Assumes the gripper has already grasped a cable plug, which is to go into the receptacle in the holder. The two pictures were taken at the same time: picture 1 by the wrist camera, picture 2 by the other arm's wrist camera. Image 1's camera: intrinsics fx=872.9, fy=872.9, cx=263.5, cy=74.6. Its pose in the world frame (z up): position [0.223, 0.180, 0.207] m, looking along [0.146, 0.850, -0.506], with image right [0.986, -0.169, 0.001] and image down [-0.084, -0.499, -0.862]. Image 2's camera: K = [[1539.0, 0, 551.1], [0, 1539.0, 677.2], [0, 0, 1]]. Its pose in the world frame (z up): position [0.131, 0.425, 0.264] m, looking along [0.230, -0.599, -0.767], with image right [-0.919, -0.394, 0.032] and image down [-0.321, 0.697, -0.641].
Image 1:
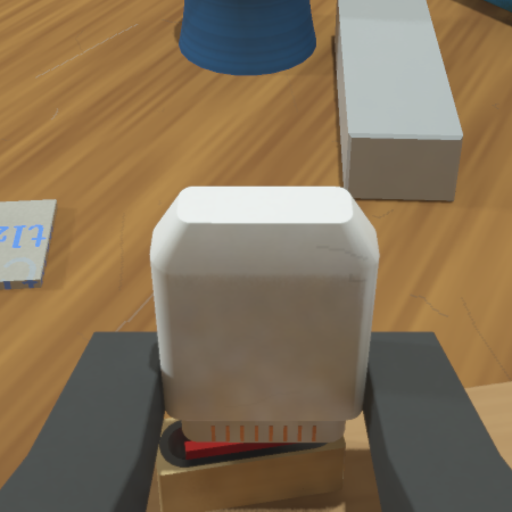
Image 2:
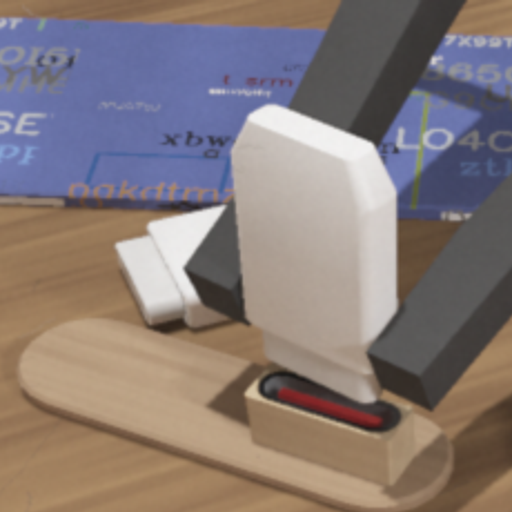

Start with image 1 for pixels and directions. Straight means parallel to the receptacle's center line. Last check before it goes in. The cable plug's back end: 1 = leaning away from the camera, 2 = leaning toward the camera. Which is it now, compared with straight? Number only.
2
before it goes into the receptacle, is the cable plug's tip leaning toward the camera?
no
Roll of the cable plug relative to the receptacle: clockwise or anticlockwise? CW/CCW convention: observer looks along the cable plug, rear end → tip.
clockwise
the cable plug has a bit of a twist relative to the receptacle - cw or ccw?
cw
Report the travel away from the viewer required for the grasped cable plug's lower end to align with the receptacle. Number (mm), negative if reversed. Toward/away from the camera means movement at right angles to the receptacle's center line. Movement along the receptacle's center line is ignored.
+1.6
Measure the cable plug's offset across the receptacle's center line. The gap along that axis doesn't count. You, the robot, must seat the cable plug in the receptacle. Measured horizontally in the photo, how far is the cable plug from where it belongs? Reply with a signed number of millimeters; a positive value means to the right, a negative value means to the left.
+2.1 mm
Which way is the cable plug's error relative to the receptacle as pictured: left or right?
Right
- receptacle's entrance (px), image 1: [248, 433]
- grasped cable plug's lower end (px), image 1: [263, 426]
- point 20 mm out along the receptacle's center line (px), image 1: [247, 332]
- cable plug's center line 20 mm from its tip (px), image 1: [264, 330]
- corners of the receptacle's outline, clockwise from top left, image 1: [167, 428], [321, 406], [330, 438], [170, 462]
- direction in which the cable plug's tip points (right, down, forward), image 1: [0.00, 0.83, 0.56]
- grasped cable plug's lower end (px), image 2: [322, 373]
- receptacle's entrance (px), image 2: [328, 401]
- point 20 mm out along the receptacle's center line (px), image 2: [318, 298]
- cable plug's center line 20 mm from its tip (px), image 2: [317, 263]
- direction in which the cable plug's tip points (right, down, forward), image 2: [-0.07, 0.68, 0.73]
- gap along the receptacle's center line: 3.6 mm
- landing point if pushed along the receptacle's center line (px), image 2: [324, 391]
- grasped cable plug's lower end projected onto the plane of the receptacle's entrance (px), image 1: [263, 443]
